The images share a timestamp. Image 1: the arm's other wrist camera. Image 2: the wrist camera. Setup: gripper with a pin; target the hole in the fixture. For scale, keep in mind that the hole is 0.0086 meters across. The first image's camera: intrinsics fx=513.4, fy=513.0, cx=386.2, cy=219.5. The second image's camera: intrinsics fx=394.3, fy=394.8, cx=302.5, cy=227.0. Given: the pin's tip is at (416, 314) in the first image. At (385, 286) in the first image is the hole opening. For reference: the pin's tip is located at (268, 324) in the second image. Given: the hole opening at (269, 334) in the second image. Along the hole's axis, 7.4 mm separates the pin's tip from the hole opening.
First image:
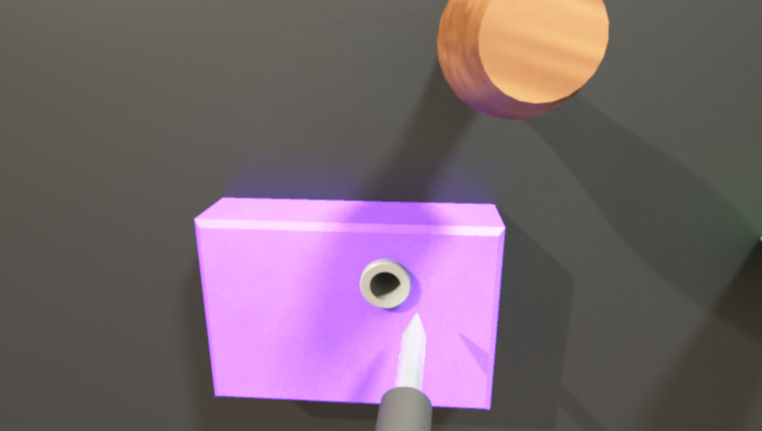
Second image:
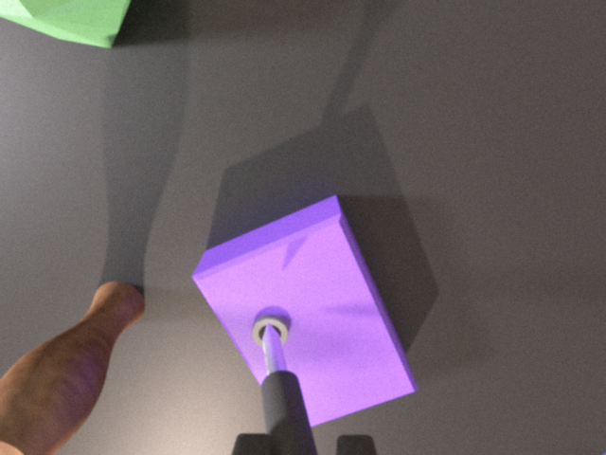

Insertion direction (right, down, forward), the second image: [0.00, -0.37, 0.93]
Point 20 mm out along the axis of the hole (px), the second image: (265, 372)

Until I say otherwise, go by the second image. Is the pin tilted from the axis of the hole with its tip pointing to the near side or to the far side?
Far side
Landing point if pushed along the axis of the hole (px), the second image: (270, 311)
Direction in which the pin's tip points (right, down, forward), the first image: [0.13, -0.47, 0.87]
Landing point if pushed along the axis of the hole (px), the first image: (417, 301)

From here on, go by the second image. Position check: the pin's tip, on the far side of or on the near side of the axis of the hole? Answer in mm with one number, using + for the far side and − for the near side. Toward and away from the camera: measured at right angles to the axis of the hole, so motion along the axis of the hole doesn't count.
-9.7

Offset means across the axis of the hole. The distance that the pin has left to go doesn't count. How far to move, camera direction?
9.7 mm away from the camera.

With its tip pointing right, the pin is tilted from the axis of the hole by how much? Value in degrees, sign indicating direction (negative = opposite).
-10

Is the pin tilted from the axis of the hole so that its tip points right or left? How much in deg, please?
10 deg left
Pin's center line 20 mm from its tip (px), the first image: (410, 370)
